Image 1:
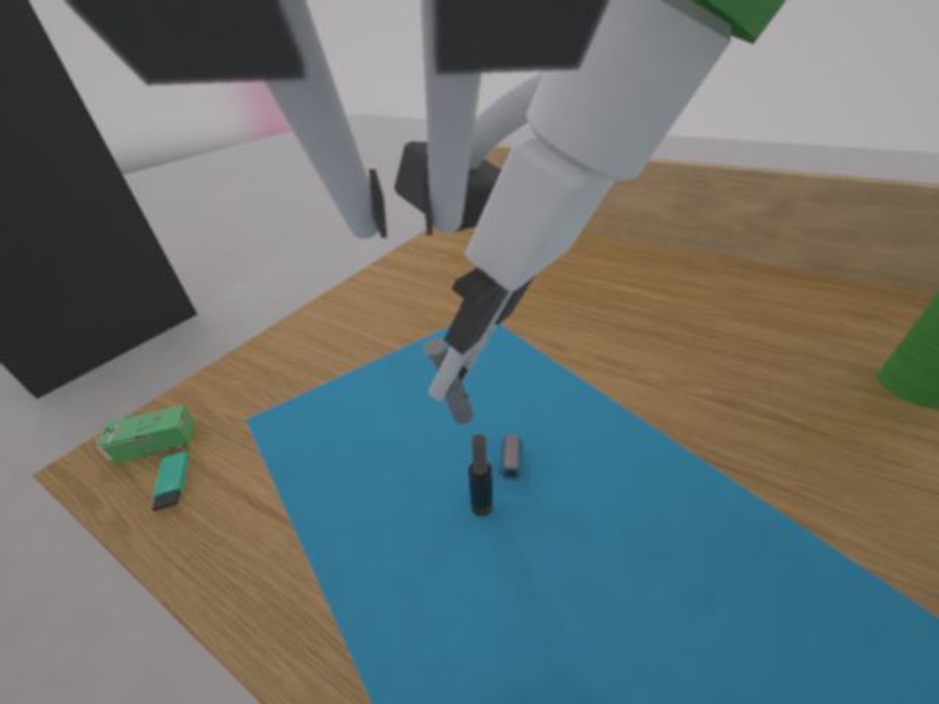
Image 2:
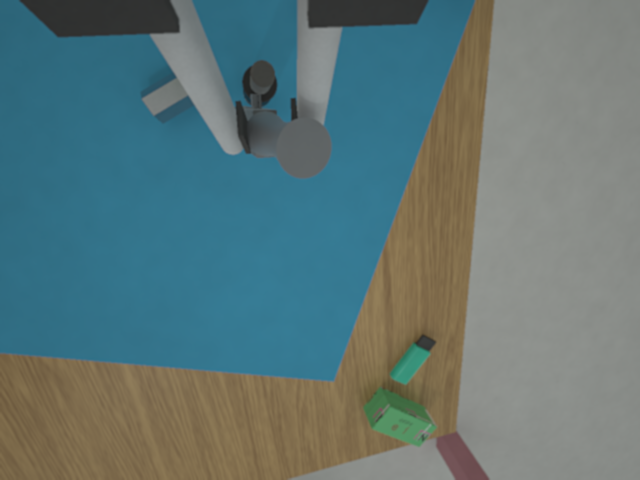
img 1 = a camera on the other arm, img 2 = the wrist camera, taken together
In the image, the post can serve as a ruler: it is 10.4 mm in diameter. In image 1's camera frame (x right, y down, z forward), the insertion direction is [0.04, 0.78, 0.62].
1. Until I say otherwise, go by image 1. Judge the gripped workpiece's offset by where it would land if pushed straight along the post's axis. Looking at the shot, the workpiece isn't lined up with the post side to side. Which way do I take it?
Right
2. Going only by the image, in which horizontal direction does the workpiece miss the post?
Leftward
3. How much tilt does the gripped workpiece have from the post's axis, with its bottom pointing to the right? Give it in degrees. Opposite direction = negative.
+11
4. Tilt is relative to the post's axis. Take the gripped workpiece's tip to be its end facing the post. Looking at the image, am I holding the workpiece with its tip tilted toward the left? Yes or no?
No
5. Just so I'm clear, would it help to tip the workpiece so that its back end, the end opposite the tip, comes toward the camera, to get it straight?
No
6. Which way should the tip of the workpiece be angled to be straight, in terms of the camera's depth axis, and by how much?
Toward the camera, 7°
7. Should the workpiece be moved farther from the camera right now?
No
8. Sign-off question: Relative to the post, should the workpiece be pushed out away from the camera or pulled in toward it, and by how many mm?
In toward the camera, 20.7 mm
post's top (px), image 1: (478, 439)
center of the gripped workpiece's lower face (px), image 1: (463, 415)
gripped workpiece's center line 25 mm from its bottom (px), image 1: (455, 395)
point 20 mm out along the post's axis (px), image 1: (477, 419)
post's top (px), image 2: (263, 73)
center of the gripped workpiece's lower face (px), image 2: (241, 125)
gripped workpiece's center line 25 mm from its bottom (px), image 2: (256, 130)
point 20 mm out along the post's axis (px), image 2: (265, 65)
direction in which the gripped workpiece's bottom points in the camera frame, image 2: [-0.41, -0.38, 0.83]
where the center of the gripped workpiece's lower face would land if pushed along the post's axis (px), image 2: (242, 125)
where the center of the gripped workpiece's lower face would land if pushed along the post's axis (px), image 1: (463, 417)
